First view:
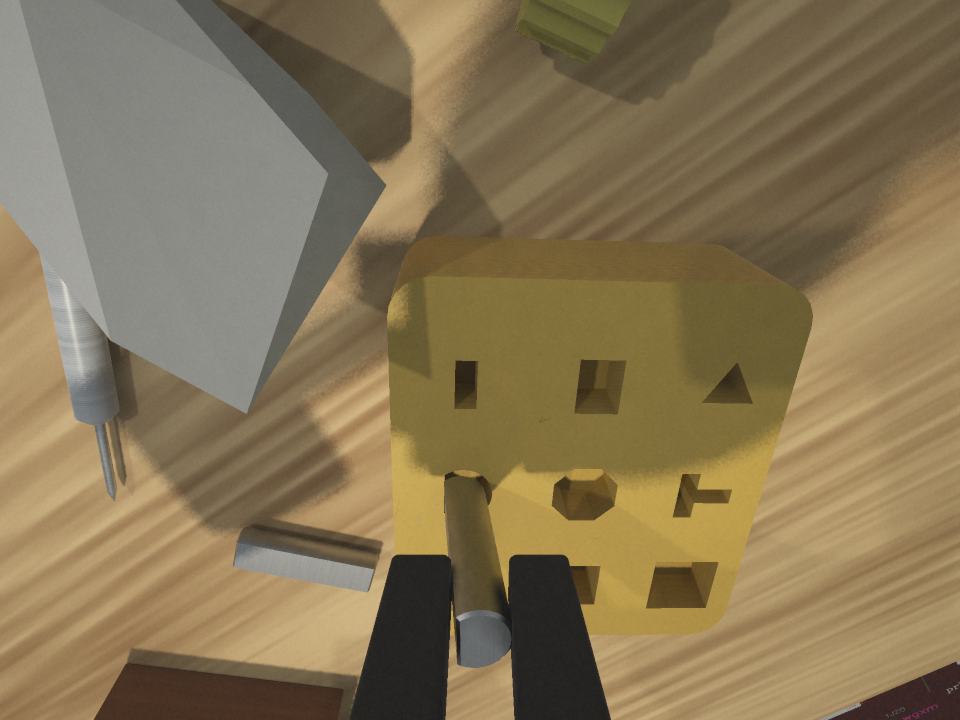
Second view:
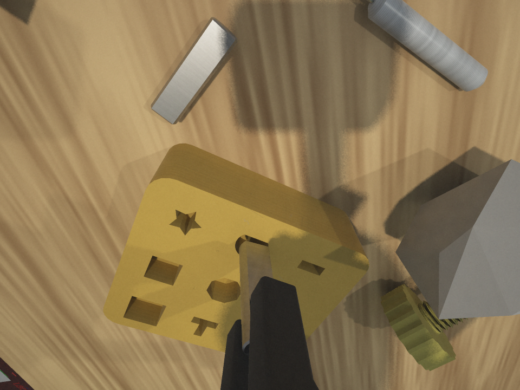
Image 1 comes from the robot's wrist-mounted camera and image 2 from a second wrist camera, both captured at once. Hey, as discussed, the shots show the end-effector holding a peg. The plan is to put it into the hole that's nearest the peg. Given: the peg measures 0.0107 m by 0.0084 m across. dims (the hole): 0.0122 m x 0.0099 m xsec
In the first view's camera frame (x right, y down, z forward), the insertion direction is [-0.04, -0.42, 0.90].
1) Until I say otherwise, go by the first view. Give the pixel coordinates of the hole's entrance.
(462, 494)

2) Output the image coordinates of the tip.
(459, 497)

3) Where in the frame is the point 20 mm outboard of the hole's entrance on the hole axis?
(463, 567)

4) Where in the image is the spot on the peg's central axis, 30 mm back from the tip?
(473, 607)

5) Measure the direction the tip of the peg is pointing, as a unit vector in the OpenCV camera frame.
[-0.11, -0.34, 0.93]

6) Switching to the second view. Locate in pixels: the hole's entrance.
(251, 246)

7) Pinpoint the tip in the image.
(253, 248)

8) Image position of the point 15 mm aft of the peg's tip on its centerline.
(256, 282)

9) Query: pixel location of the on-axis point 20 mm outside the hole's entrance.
(251, 288)

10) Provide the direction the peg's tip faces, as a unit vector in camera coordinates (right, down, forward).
[-0.08, -0.59, 0.80]

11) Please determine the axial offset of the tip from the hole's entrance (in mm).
1.7 mm

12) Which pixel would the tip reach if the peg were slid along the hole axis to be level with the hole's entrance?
(253, 245)

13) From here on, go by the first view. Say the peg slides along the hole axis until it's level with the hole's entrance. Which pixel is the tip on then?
(459, 492)

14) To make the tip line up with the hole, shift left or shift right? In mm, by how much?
right, 0.7 mm

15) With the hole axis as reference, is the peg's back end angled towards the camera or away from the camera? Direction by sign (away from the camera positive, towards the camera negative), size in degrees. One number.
-5

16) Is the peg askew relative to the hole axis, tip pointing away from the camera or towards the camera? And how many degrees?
away, 5°

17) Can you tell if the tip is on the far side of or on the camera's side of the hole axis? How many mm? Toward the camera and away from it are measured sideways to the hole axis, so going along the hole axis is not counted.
camera's side, 0.5 mm

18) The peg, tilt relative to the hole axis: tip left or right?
left

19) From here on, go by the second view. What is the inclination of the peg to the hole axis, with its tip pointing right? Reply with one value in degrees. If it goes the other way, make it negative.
-3

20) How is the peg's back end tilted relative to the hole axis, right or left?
right
